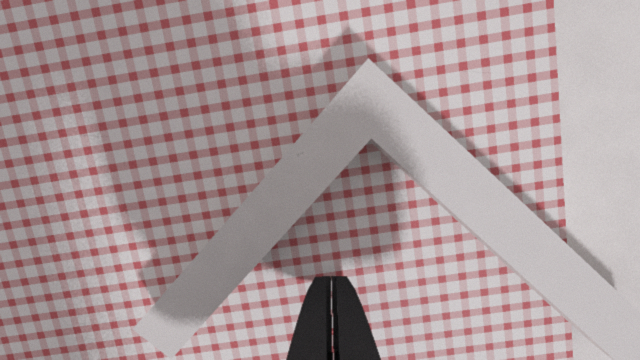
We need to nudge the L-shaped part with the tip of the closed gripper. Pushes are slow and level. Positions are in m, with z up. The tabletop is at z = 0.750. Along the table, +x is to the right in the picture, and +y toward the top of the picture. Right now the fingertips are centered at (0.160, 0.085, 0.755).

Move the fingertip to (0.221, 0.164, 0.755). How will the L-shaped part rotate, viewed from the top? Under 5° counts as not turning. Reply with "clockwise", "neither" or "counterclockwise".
neither
